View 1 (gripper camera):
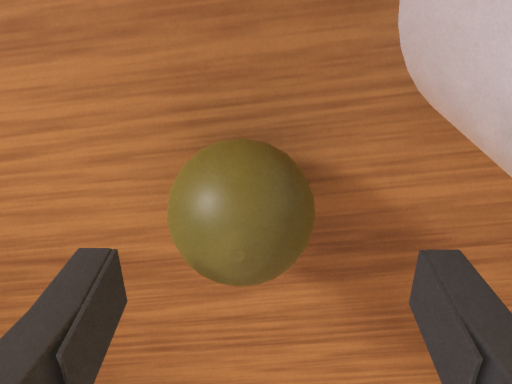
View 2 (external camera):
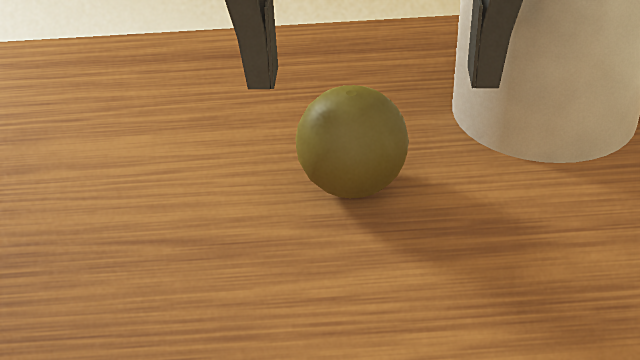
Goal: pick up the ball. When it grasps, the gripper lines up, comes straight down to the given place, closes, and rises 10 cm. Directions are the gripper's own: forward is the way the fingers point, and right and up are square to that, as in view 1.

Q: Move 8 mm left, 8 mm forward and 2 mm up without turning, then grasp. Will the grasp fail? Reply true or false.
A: true

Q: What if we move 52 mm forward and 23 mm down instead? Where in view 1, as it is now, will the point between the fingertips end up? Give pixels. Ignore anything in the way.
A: (267, 237)

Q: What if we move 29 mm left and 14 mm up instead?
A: (147, 228)
